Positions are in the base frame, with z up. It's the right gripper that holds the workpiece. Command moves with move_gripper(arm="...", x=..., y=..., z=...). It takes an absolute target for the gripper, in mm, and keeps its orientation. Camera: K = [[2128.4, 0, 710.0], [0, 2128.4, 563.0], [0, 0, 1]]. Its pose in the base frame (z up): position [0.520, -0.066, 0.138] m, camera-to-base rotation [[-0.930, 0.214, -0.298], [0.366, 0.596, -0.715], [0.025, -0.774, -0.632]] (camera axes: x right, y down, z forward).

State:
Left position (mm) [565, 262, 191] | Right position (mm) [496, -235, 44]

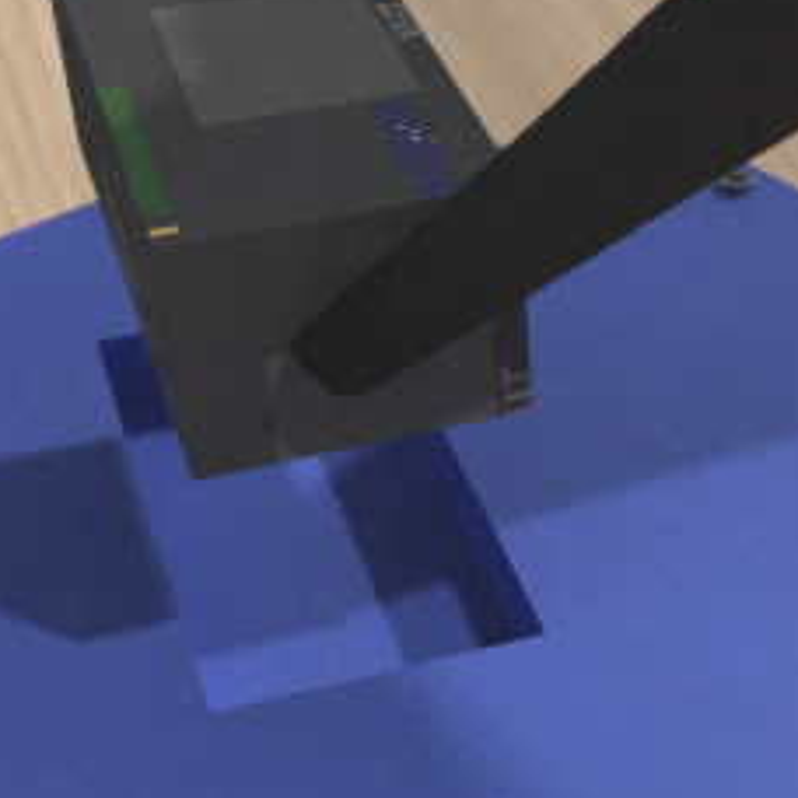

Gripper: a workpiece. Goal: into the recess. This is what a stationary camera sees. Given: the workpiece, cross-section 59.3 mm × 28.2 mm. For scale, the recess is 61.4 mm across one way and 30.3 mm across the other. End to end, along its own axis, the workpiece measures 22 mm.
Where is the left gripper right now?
[565, 262, 191]

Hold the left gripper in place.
move_gripper(arm="left", x=565, y=262, z=191)

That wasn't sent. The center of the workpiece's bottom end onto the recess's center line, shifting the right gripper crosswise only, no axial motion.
move_gripper(arm="right", x=497, y=-235, z=44)
